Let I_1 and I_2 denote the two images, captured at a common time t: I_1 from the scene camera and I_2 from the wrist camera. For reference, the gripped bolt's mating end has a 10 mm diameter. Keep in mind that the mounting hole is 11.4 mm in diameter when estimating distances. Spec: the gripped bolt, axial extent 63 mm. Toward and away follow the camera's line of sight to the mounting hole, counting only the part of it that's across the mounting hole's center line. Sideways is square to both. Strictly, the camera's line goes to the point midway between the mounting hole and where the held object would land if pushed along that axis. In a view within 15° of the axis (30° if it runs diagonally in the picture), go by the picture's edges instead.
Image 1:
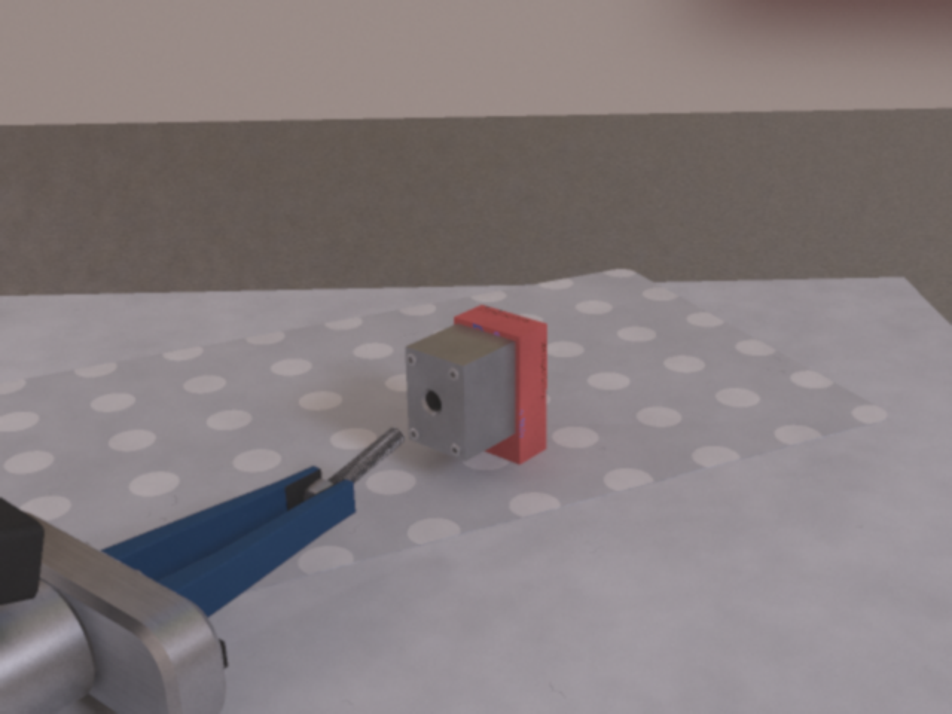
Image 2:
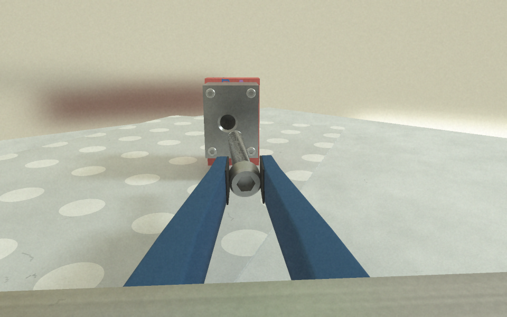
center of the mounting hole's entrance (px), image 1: (431, 402)
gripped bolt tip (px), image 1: (397, 434)

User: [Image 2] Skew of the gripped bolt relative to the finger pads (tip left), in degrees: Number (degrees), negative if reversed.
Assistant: +5.4
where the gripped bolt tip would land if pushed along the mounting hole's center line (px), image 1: (440, 412)
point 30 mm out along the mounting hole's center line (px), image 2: (225, 130)
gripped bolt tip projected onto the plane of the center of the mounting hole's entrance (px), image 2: (236, 128)

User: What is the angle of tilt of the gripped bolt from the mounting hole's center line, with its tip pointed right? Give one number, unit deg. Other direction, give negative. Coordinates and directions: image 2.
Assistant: -5.5

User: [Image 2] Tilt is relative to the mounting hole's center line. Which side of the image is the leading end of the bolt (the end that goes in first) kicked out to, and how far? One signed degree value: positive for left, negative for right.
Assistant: 5.5°
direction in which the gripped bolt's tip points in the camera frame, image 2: [-0.13, -0.40, 0.91]

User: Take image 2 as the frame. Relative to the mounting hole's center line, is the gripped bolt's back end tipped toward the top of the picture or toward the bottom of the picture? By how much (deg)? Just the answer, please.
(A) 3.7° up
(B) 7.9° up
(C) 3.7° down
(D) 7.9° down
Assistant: D
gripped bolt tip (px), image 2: (235, 137)
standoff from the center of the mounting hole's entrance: 31.6 mm
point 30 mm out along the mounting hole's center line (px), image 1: (391, 422)
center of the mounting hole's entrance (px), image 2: (227, 122)

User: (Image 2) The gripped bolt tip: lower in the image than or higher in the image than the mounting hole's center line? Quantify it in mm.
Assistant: lower, 4.1 mm

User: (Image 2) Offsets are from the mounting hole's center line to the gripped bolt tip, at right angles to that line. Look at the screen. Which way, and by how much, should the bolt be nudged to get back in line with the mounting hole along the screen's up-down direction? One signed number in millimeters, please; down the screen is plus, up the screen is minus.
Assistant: -4.1 mm
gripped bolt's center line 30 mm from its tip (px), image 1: (360, 466)

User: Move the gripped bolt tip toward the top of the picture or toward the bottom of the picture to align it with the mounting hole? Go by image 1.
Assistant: up
